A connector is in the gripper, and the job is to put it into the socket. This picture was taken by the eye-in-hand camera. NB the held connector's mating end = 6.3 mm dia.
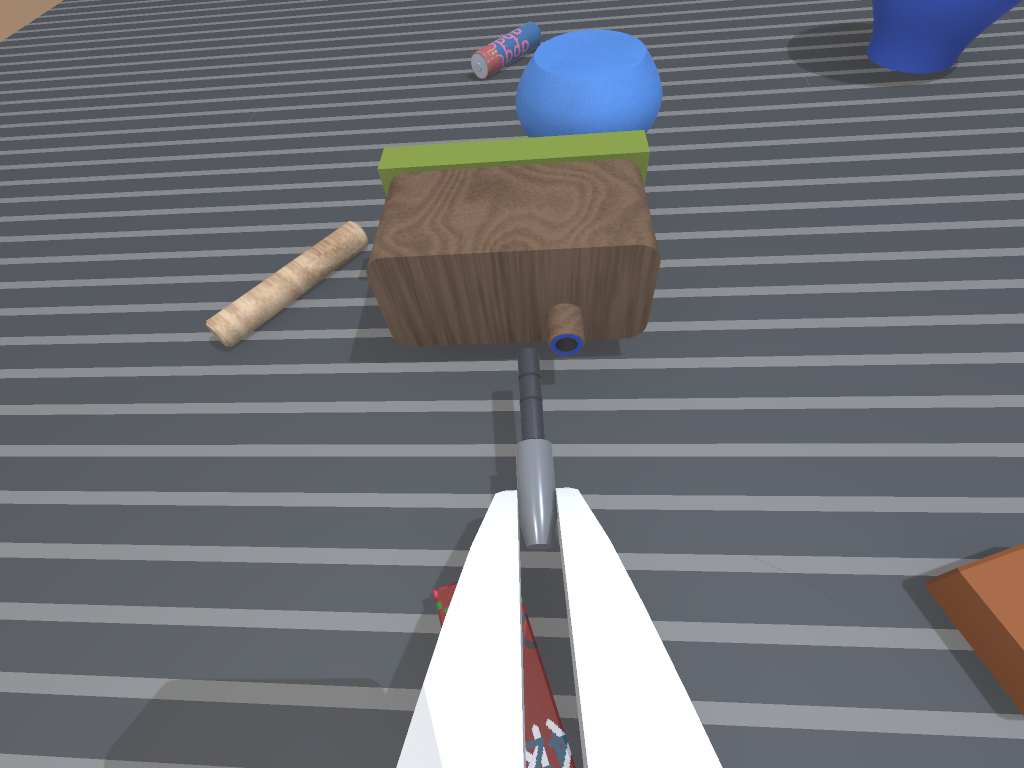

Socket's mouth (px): [566, 344]
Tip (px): [528, 351]
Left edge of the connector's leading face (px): [520, 352]
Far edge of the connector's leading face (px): [528, 355]
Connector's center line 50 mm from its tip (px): [538, 522]
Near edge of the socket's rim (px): [566, 337]
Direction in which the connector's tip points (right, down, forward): [-0.03, -0.87, 0.50]
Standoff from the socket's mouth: 2.1 mm
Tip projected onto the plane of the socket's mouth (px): [528, 346]

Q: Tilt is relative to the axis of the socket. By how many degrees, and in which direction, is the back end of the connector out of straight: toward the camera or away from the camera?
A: 5°, away from the camera

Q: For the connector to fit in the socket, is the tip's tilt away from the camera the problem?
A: No

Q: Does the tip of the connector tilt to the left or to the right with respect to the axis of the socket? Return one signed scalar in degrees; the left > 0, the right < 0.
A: +3

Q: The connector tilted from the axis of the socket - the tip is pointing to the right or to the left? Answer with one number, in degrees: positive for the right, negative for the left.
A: -3
